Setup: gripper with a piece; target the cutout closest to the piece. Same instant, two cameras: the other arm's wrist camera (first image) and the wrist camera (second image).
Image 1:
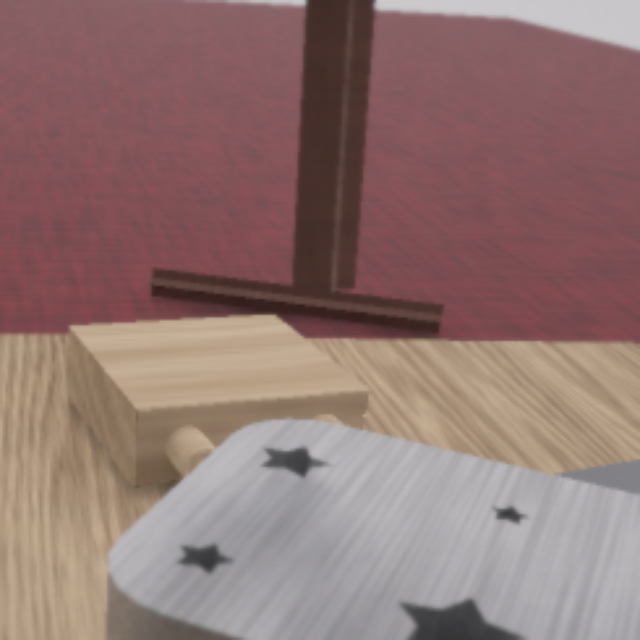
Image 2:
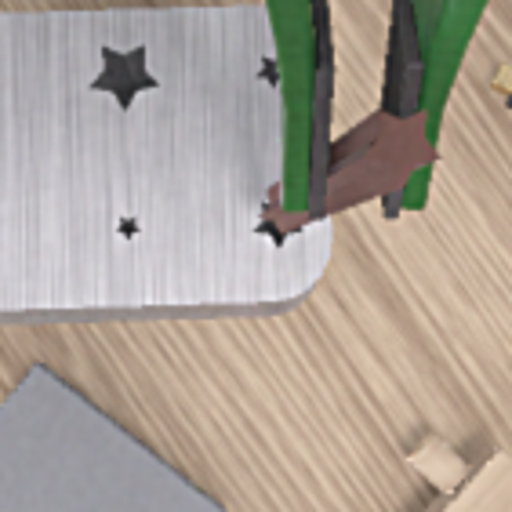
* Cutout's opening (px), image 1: (292, 460)
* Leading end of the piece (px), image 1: (320, 288)
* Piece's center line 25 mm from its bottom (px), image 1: (333, 68)
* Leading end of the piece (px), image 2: (281, 209)
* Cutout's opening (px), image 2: (278, 222)
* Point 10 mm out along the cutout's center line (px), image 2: (279, 214)
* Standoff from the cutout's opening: 23 mm
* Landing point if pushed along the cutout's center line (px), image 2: (278, 230)
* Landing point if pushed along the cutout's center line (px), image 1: (297, 456)
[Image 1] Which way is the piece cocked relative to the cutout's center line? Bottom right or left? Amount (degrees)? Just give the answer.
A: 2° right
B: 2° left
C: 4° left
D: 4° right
D
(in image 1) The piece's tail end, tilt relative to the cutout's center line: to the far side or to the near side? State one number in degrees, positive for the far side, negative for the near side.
8
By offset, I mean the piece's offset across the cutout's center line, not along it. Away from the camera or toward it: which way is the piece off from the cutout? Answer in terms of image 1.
away
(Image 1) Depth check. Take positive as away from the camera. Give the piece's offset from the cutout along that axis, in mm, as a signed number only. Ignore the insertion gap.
+1
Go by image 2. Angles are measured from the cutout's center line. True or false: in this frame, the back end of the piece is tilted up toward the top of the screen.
False
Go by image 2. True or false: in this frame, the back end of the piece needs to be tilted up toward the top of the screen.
True
